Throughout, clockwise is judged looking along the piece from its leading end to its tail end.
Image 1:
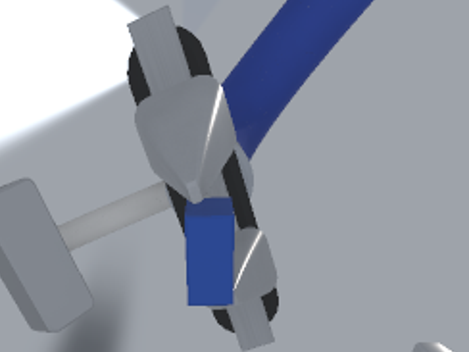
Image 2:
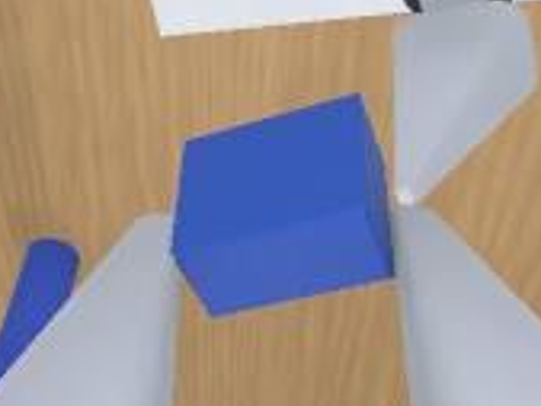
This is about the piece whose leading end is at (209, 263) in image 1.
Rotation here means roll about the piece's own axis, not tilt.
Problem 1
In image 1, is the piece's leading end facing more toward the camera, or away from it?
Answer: Toward
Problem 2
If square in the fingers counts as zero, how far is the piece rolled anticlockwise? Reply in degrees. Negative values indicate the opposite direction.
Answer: -18.3
